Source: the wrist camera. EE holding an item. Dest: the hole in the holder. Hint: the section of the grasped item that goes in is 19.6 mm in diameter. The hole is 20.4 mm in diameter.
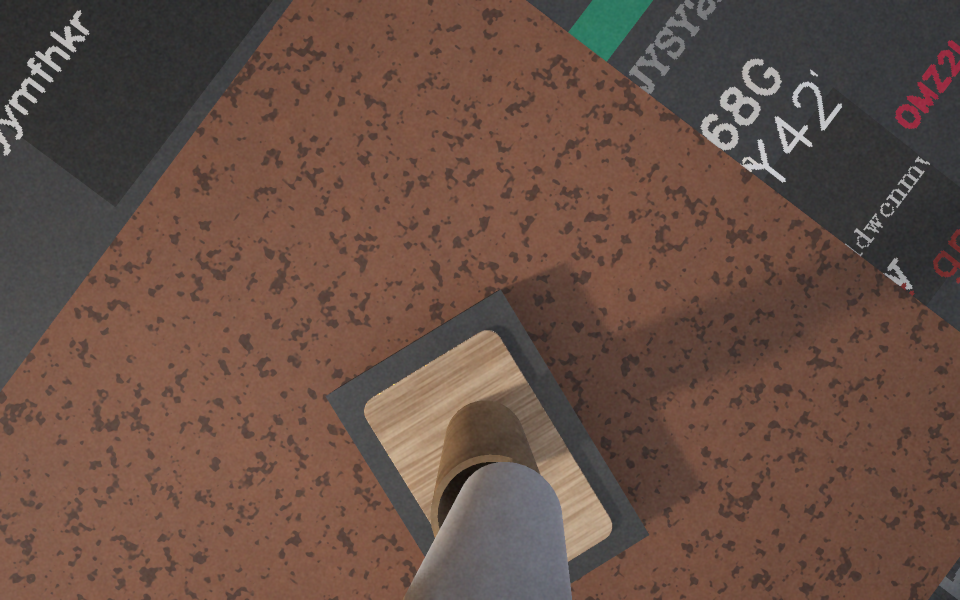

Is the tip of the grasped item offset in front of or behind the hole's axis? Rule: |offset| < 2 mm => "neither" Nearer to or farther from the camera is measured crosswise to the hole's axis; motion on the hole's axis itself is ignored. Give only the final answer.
In front

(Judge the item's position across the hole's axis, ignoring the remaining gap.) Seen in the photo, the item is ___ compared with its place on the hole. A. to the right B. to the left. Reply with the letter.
A

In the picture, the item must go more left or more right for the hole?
More left

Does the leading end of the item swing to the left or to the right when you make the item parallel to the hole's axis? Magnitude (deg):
Left, 11°

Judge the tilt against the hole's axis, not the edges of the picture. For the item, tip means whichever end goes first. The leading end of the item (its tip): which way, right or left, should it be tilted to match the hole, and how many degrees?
Left, 11°

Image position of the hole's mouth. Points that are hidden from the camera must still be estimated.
[491, 514]

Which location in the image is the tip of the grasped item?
[508, 514]

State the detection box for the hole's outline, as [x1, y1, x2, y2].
[438, 462, 543, 567]

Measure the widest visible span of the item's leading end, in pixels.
110 px

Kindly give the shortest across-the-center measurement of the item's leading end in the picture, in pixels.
99 px

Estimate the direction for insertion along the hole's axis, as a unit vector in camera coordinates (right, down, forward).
[-0.02, -0.01, 1.00]

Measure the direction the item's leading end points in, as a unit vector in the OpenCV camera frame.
[0.17, -0.02, 0.98]

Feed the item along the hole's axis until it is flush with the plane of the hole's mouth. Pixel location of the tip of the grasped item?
[505, 494]

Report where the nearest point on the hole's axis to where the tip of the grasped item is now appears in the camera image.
[492, 536]
